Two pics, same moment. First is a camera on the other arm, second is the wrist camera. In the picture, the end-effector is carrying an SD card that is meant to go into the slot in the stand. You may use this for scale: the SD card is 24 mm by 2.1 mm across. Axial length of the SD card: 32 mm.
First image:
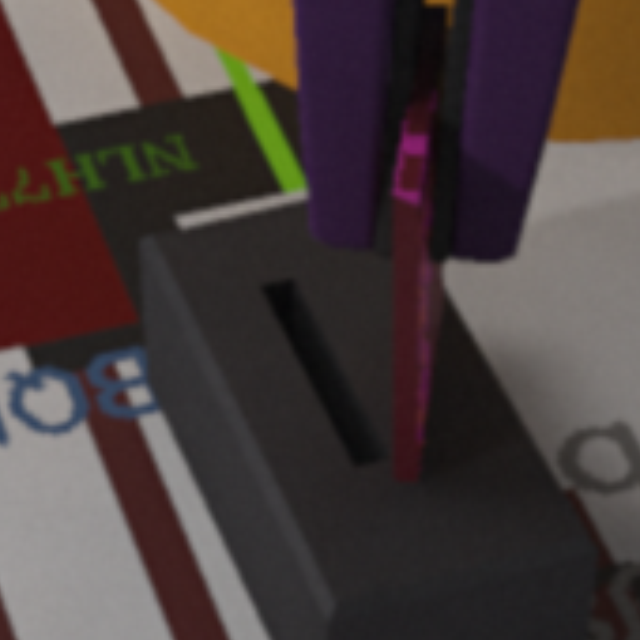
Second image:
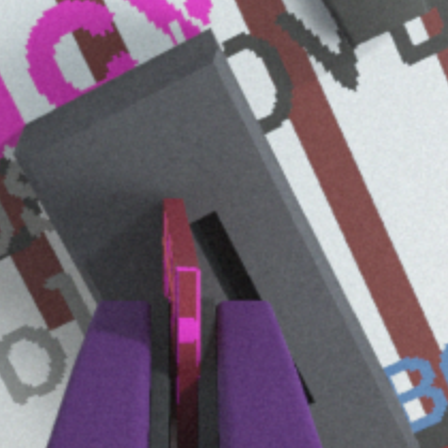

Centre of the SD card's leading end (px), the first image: [419, 387]
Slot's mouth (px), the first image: [323, 369]
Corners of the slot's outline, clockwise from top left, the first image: [259, 285], [293, 277], [390, 458], [354, 467]
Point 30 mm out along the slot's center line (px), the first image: [326, 95]
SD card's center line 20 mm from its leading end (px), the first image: [421, 212]
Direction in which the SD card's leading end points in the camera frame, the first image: [0.03, 0.57, 0.82]
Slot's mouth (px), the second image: [252, 314]
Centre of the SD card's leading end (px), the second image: [173, 303]
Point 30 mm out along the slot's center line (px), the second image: [273, 405]
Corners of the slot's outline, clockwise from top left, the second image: [187, 224], [215, 210], [315, 402], [288, 415]
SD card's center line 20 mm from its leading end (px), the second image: [181, 356]
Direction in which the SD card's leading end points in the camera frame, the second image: [-0.05, -0.28, 0.96]
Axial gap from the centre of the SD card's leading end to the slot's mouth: 0.3 mm
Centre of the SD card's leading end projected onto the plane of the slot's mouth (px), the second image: [173, 302]
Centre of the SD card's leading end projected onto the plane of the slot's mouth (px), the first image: [419, 390]

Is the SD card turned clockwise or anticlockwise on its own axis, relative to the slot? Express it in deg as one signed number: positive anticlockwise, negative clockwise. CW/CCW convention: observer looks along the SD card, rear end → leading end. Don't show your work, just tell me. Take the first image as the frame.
-27.2

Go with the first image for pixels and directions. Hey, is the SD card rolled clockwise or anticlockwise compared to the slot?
Clockwise

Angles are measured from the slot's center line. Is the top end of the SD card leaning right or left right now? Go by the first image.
Left

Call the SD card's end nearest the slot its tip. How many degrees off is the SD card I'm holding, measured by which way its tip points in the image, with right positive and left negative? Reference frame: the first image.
1.6°

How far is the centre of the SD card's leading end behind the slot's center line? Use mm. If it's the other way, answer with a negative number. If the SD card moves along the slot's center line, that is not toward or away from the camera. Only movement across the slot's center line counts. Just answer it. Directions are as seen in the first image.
-2.3

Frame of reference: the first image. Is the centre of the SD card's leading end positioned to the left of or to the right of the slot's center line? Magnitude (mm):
8.8 mm right

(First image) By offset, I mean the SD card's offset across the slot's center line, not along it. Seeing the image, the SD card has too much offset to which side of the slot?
The right

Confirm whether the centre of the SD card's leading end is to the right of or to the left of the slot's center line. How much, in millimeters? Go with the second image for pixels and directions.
8.7 mm left

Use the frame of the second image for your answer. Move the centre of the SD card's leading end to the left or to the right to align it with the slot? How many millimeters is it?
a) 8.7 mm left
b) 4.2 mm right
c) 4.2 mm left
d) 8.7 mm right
d
